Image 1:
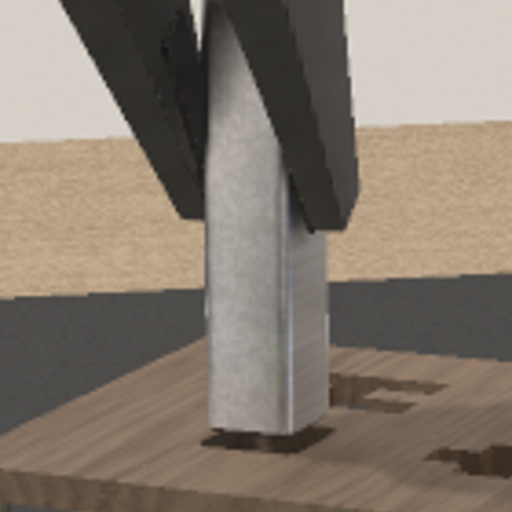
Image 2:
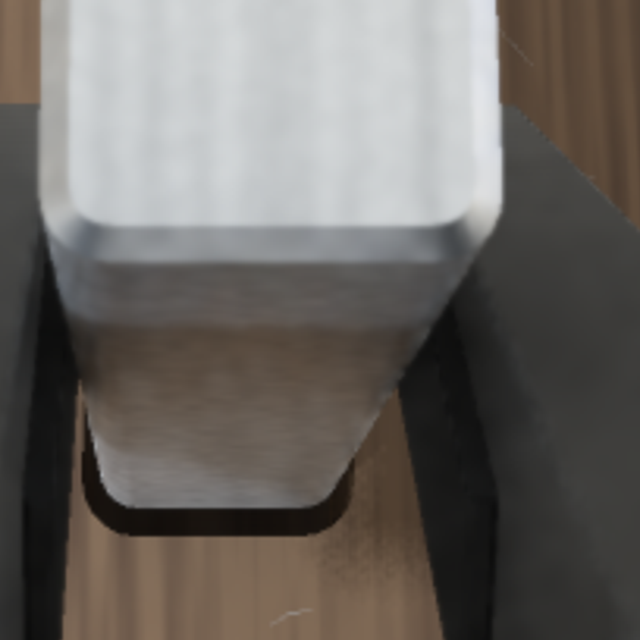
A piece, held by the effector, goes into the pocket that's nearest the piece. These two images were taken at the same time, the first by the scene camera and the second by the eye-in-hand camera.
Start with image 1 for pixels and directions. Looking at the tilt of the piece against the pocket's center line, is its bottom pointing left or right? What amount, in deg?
Right, 0.2°

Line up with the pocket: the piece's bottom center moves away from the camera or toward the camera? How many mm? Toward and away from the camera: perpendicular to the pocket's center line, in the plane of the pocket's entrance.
Toward, 0.3 mm

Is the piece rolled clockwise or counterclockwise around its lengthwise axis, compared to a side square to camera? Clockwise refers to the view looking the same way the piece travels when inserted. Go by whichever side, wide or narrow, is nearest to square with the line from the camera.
Clockwise
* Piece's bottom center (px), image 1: x=268, y=424
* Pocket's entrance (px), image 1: x=268, y=436
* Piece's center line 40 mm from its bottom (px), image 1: x=265, y=165
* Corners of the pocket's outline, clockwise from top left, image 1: x=192, y=445, x=243, y=418, x=342, y=428, x=293, y=456
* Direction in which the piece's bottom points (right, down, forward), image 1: [0.03, 1.00, 0.05]
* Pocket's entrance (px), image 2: x=217, y=351
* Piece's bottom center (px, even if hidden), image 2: x=218, y=341
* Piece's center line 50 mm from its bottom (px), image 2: x=242, y=151
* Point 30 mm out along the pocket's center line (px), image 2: x=230, y=256
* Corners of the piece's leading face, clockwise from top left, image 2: x=118, y=195, x=317, y=195, x=321, y=493, x=116, y=493
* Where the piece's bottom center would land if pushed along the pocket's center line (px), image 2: x=217, y=346
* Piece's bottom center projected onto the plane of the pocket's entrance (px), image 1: x=268, y=436
